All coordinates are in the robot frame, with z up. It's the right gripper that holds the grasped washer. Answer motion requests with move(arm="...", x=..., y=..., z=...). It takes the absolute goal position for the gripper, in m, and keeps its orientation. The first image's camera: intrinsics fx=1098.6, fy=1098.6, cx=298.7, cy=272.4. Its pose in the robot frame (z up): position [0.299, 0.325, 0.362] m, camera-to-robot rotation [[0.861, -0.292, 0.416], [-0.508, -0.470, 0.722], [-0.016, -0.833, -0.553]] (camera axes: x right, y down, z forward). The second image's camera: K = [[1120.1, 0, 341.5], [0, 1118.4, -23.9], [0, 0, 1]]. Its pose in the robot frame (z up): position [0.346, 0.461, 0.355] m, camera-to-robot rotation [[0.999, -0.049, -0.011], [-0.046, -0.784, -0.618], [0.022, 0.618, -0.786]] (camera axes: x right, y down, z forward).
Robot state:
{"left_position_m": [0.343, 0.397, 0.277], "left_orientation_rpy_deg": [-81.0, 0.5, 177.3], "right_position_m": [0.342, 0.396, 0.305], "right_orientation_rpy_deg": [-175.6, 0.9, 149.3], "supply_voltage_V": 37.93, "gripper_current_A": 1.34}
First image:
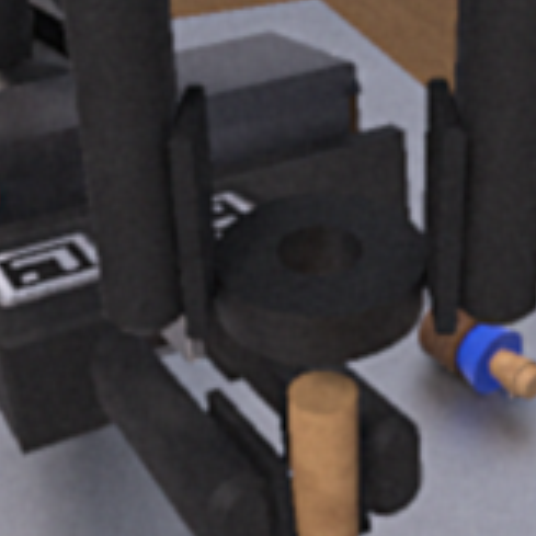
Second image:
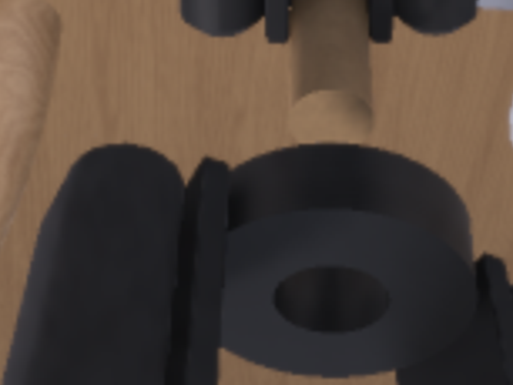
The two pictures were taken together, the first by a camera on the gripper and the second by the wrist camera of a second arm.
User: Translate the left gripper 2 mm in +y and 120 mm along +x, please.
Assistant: move(arm="left", x=0.463, y=0.399, z=0.277)

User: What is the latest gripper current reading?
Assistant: 1.34 A
